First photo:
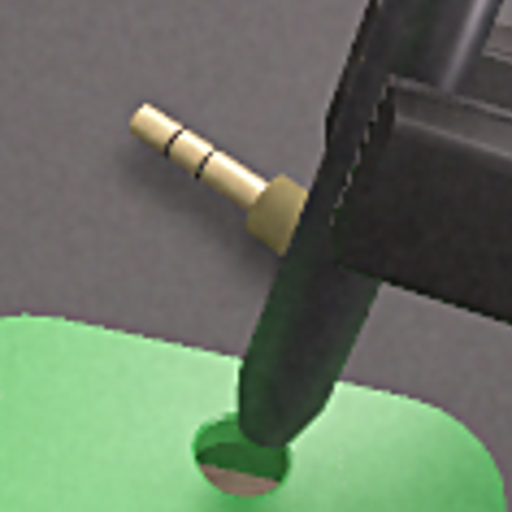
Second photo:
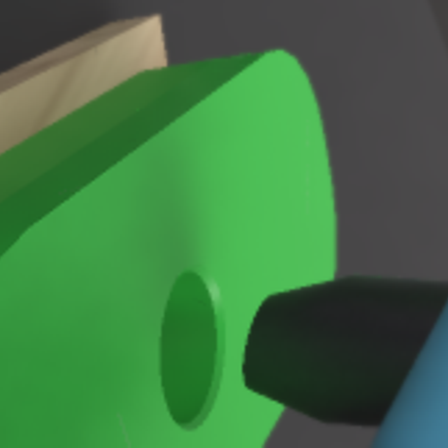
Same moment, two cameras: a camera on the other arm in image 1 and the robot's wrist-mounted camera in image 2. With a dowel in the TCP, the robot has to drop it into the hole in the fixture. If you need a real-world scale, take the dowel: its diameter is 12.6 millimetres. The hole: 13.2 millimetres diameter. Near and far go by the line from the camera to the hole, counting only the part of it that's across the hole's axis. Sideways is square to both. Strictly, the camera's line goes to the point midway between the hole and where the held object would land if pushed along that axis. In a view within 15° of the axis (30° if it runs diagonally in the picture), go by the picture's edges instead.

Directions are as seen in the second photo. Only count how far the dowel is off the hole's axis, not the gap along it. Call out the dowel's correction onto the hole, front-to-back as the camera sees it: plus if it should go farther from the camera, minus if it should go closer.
+1.5 mm

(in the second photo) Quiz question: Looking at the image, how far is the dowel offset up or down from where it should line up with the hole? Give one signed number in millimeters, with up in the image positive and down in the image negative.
-0.8 mm

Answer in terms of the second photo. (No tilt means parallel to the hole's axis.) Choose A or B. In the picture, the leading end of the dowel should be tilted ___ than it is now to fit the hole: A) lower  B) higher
A

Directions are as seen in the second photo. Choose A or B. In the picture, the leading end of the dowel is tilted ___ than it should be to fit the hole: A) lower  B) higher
B
